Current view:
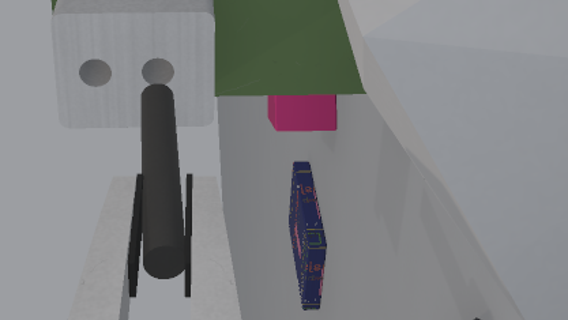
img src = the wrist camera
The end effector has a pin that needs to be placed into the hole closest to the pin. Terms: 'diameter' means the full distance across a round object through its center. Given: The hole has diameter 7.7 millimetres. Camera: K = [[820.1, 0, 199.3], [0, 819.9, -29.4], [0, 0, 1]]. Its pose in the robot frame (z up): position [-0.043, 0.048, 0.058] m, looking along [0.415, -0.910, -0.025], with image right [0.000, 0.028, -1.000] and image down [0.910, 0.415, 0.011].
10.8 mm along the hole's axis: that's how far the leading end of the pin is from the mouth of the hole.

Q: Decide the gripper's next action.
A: Swing the pin's rear end 3° left, pivoting on its leading end. Then guide it straight in.
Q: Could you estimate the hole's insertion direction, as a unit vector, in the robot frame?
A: [0.00, -1.00, 0.00]
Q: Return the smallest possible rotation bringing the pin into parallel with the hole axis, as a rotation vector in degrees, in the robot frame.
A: [3, 0, 0]
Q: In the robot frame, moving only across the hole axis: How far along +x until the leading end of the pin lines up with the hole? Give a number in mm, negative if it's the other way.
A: 0.0
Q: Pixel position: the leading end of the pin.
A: (157, 97)
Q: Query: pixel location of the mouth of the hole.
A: (157, 72)
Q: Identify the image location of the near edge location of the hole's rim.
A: (158, 58)
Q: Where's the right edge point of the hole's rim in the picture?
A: (174, 72)
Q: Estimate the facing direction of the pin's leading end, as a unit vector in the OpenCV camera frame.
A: [-0.07, -0.41, 0.91]
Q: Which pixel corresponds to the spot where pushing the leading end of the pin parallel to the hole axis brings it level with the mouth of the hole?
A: (158, 72)
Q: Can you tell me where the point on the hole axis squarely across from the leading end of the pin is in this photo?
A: (157, 97)
